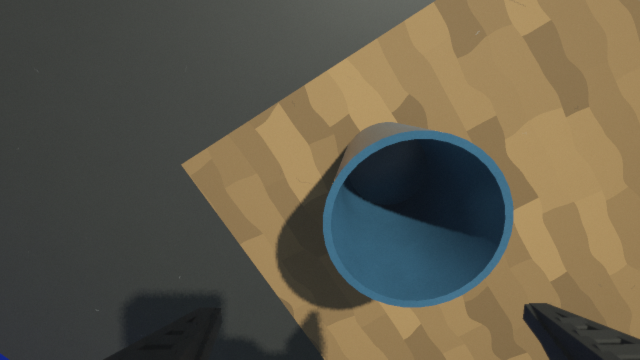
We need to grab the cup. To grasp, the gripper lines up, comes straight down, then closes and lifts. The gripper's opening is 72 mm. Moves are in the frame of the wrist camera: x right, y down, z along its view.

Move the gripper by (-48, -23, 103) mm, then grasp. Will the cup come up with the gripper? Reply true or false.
false
